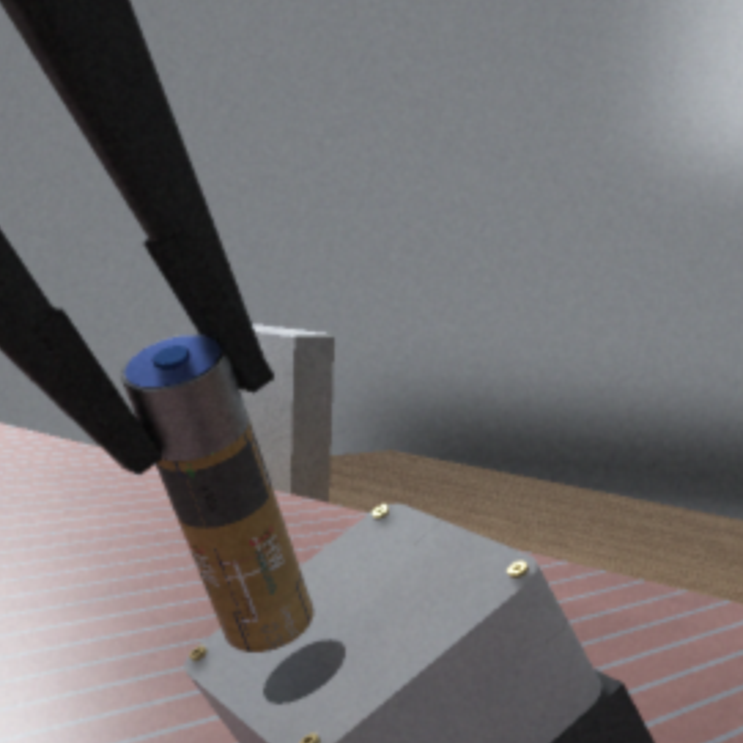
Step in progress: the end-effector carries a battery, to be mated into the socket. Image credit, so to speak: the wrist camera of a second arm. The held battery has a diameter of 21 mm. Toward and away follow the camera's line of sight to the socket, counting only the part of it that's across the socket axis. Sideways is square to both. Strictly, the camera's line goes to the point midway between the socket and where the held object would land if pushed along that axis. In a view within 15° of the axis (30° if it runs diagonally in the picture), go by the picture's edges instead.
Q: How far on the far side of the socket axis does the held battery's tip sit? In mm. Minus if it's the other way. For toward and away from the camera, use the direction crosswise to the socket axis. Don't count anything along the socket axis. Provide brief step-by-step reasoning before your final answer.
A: Tip at (269, 621), socket at (304, 671)
Gap along the axis ≈ 14.0 mm
Pushed straight in, it lands at (299, 666)
Its miss has a component of 6.5 px further from the camera
Scale that way ≈ 2.03 px/mm
Offset = 6.5 / 2.03 = 3.2 mm
Answer: 3.2
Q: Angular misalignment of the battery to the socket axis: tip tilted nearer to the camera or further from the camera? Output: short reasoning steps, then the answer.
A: If it were straight, the battery would be seen about 64° from end-on
It's seen about 51° from end-on
Its back end leans 64 - 51 = 13° nearer to the camera, so its tip points further from the camera
Answer: Further
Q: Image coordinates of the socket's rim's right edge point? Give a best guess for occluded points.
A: (343, 644)
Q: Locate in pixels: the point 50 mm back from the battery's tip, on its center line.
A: (203, 443)
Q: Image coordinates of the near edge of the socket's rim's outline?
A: (317, 689)
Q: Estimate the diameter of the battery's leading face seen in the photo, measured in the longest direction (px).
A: 93 px
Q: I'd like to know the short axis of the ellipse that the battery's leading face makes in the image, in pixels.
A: 57 px
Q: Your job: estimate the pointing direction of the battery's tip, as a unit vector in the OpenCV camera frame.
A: [0.15, 0.76, 0.63]
